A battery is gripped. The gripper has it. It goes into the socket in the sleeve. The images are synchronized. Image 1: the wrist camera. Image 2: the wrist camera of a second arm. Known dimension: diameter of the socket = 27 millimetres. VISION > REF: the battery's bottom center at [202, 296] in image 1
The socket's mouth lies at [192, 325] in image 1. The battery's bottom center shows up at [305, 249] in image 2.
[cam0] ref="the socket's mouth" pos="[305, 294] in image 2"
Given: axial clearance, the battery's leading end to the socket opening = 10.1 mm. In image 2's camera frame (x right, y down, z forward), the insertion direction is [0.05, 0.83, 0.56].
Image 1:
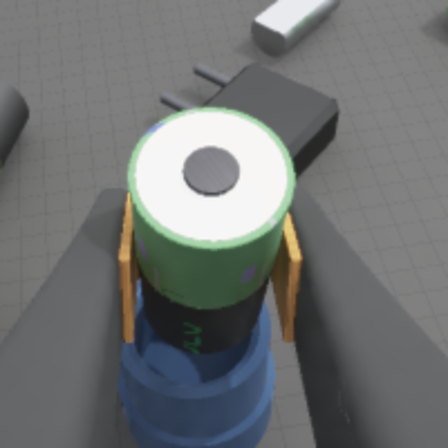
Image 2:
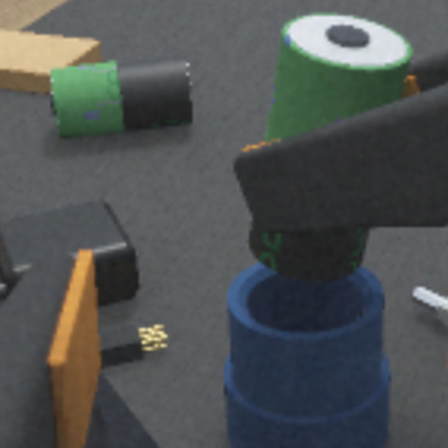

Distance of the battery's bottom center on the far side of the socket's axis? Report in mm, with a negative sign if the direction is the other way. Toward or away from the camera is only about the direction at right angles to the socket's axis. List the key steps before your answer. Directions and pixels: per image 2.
Image 2: bottom at [305, 249], socket at [305, 294]
Image 1: bottom at [202, 296], socket at [192, 325]
Let g be the gap along the axis, d the offset away from image 2's camera, and s the offset to the right in image 2
s ≈ 0.2 mm
In image 2 it looks 10.0 mm out along the axis: 0.84 g + 0.55 d = 10.0
In image 1 it looks 2.7 mm across the axis (right is positive): 0.91 d + 0.42 s = 2.7
Solving: g = 10.0 mm, d = 2.9 mm
Final answer: 2.9
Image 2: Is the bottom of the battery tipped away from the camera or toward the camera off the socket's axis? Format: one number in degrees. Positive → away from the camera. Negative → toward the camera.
2
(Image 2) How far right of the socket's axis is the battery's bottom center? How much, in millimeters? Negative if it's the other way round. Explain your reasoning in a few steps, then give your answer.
Bottom at [305, 249], socket at [305, 294]
Gap along the axis ≈ 10.1 mm
Pushed straight in, it lands at [306, 287]
Its miss has a component of 0.9 px right
Scale that way ≈ 4.4 px/mm
Offset = 0.9 / 4.4 = 0.2 mm
Final answer: 0.2
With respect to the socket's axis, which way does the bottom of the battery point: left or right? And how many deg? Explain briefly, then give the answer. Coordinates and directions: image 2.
Bottom at [305, 249]
50 mm back along its center line: [347, 39]
If it were straight, that would be at [302, 33]
The difference has a component of 45.0 px right
At about 5.07 px/mm, that's 45.0 / 5.07 = 8.9 mm
Its top leans asin(8.9 / 50) = 10° that way, so its bottom points left
Final answer: 10 deg left
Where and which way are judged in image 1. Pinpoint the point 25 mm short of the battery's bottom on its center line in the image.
[205, 245]
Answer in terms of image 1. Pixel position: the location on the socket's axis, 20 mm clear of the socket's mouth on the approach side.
[188, 275]
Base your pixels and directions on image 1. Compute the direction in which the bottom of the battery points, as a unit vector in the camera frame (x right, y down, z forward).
[0.00, 0.47, 0.88]
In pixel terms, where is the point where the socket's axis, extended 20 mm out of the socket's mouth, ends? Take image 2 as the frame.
[304, 217]
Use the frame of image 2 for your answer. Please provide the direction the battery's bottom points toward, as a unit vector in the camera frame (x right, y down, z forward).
[-0.13, 0.80, 0.59]
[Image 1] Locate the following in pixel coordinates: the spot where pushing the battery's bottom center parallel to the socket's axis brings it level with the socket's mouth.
[203, 320]
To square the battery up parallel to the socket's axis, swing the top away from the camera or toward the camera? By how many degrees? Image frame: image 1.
10 deg away
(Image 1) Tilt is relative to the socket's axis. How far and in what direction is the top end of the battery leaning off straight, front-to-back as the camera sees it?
10° toward the camera
